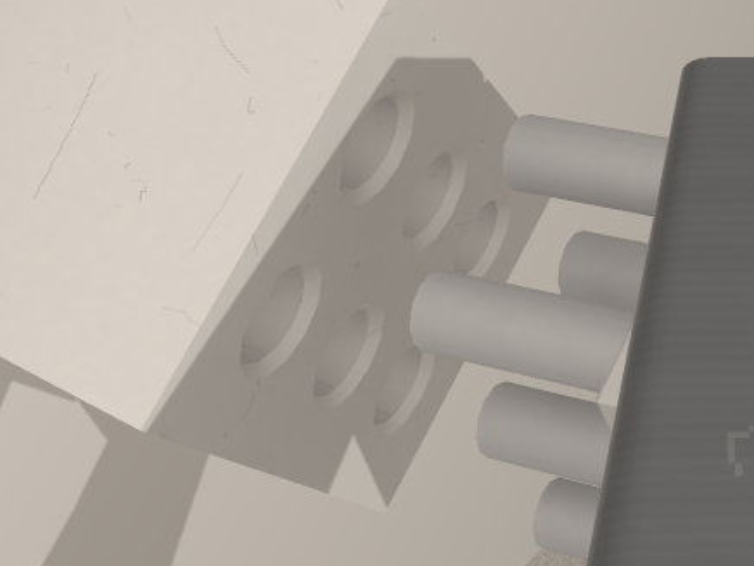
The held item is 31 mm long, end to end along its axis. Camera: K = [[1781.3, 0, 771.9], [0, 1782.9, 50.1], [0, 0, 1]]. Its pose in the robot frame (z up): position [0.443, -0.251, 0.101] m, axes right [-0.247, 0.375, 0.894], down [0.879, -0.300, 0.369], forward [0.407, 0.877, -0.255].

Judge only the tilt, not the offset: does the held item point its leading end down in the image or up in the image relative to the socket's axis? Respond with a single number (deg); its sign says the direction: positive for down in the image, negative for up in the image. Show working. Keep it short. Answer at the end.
Leading end at (537, 340)
10 mm back along its center line: (676, 371)
If it were straight, that would be at (673, 405)
The difference has a component of 31.4 px up in the image
At about 16.23 px/mm, that's 31.4 / 16.23 = 1.9 mm
Its rear end leans asin(1.9 / 10) = 11° that way, so its leading end points down in the image
Answer: +11
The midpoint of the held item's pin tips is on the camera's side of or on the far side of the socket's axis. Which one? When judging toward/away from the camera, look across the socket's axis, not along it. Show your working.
Leading end at (537, 340), socket at (392, 277)
Gap along the axis ≈ 12.4 mm
Pushed straight in, it lands at (377, 263)
Its miss has a component of 19.9 px towards the camera
Scale that way ≈ 5.89 px/mm
Offset = 19.9 / 5.89 = 3.4 mm
Answer: camera's side
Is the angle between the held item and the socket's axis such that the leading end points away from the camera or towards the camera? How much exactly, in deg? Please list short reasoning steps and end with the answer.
If it were straight, the held item would be seen about 72° from end-on
It's seen about 62° from end-on
Its rear end leans 72 - 62 = 10° towards the camera, so its leading end points away from the camera
Answer: 10° away
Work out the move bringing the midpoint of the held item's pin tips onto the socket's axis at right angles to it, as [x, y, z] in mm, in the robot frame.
[2.3, 2.5, 0.0]
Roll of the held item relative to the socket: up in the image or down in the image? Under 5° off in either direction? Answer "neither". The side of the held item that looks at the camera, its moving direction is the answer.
up
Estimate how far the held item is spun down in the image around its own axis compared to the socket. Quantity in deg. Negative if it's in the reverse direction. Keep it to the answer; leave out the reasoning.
-19
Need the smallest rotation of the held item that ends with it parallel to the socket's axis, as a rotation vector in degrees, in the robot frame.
[-2, 15, 0]
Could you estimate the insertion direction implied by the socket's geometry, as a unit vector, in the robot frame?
[0.00, 0.00, -1.00]
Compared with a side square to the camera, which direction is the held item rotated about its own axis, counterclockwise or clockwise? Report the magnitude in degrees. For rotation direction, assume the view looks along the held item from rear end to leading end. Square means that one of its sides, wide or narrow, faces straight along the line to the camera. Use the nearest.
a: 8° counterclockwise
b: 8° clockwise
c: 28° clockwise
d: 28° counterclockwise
c
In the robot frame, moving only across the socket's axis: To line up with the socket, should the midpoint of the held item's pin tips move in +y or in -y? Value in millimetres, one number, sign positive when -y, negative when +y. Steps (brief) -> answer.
Move down in the image ≈ 0.4 mm, along [0.80, -0.60, 0.00]
Move away from the camera ≈ 3.4 mm, along [0.60, 0.80, 0.00]
y: 0.4 × -0.6 + 3.4 × 0.8 = 2.5 mm
Answer: -2.5
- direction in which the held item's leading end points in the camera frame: [-0.92, -0.13, 0.38]
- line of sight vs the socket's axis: 67°
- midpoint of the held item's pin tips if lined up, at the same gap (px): (549, 352)
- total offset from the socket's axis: 3.4 mm
